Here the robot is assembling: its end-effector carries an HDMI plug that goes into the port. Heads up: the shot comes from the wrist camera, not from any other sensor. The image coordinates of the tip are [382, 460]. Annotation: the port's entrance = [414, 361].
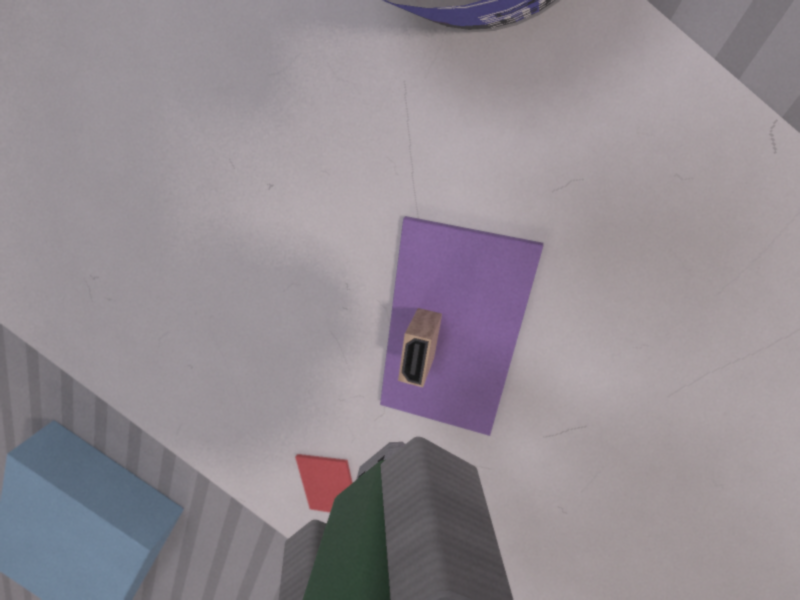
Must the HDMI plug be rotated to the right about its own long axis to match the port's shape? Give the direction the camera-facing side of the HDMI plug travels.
No
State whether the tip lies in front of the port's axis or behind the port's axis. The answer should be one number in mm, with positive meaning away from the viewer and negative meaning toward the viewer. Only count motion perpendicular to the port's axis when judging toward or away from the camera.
-5.3
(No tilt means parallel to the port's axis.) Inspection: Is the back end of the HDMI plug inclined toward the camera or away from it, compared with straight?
The back end is inclined 6° toward the camera.
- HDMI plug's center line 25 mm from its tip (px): [359, 565]
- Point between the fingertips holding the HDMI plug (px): [376, 506]
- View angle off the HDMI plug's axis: 42 degrees
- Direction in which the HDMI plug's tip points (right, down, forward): [0.14, -0.38, 0.92]
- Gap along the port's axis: 44.7 mm
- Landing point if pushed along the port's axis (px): [426, 350]
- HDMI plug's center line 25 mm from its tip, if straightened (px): [338, 568]
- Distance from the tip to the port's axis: 5.8 mm
